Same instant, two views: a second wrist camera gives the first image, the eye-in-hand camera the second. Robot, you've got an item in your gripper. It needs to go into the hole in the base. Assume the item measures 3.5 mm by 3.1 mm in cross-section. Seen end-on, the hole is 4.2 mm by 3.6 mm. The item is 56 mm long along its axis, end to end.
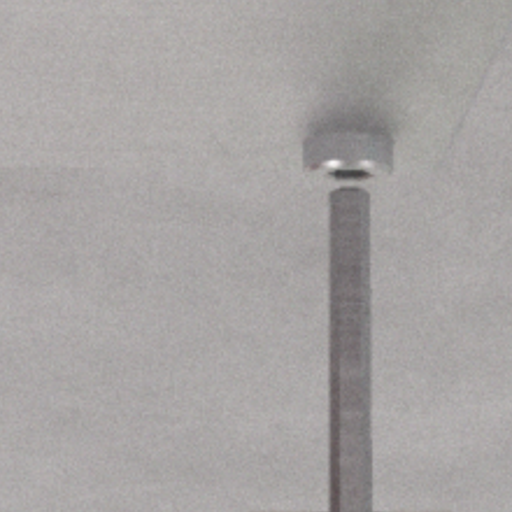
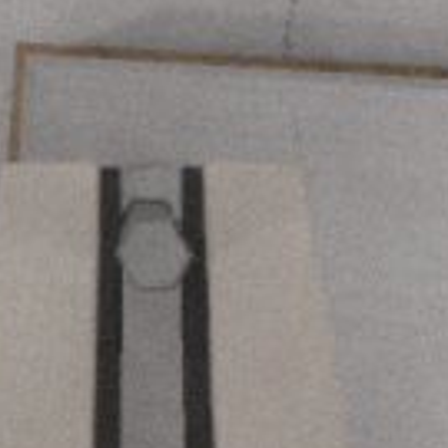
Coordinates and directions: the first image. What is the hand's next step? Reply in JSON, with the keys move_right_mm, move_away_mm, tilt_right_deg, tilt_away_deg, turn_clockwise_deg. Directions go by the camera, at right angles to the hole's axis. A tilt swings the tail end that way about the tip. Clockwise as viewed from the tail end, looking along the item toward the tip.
{"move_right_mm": -0.1, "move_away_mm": 0.1, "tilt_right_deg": 0, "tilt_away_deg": 0, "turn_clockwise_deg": 3}
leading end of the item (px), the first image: (349, 190)
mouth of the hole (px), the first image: (348, 175)
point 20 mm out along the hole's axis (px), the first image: (349, 413)
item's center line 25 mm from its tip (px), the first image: (350, 494)
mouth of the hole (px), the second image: (149, 226)
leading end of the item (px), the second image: (148, 228)
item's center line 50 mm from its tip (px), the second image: (154, 251)
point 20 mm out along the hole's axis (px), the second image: (151, 233)
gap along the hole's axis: 1 mm
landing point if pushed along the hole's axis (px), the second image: (148, 227)
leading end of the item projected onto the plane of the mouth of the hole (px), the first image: (349, 175)
